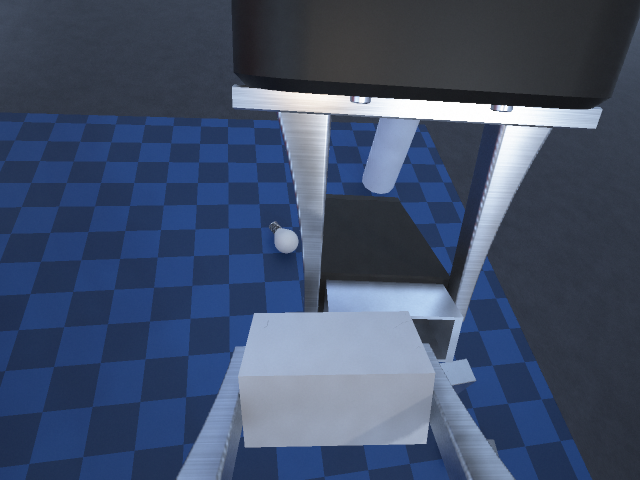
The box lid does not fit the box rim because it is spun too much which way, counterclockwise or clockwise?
counterclockwise
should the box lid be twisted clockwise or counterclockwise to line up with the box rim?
clockwise
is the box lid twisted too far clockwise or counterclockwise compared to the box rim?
counterclockwise
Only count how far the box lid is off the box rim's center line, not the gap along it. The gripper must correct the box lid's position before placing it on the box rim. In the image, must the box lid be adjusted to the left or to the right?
To the right
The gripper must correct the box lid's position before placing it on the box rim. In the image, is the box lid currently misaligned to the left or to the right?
To the left
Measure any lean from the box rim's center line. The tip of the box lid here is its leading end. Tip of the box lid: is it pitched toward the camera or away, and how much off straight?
Away, 3°
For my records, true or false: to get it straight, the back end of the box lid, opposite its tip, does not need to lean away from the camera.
False
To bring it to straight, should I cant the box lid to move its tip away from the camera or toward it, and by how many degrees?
Tip toward the camera, 3°
